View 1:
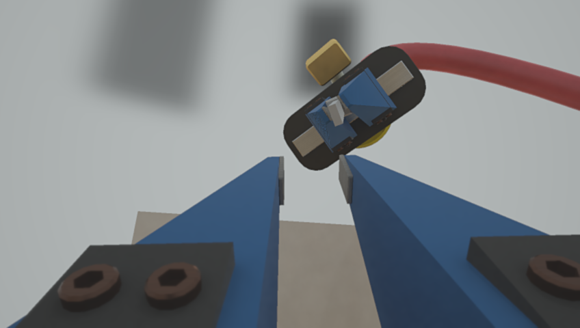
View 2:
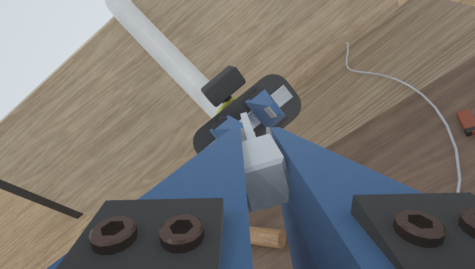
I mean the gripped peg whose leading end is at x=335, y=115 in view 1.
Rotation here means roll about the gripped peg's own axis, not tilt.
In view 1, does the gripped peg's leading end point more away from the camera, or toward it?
toward

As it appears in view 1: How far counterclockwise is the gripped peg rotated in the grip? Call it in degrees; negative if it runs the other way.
-15

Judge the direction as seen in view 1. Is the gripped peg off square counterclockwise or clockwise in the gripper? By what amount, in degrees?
clockwise, 15°

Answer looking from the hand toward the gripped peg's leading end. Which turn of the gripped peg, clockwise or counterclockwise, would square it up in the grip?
clockwise
